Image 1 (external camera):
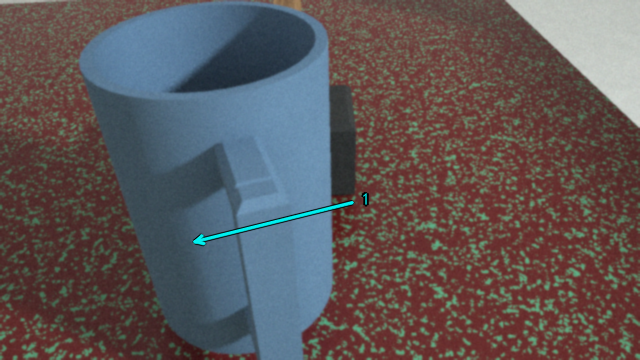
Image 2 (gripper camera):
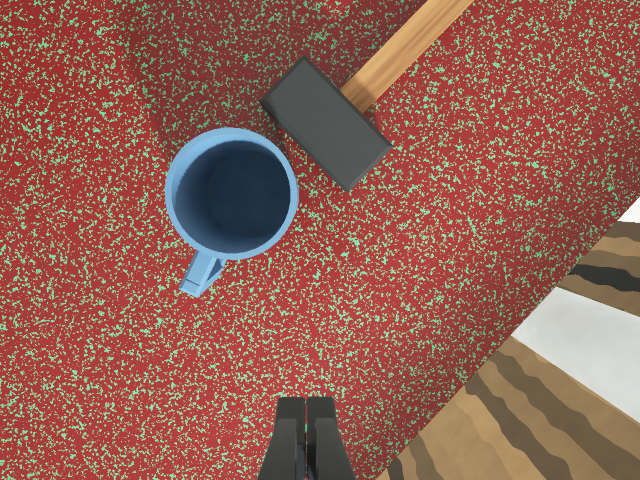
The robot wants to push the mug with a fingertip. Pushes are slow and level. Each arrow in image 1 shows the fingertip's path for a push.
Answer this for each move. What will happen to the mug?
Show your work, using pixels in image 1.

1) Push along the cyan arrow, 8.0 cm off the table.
Center of mass: [236, 204]
Path: [352, 202] to [195, 241]
Looking along the push, its line passes 5.1 cm left of the center of mass.
Pushing on the left turns it clockwise.
Answer: It slides, and turns clockwise by about 30° (seen from above).
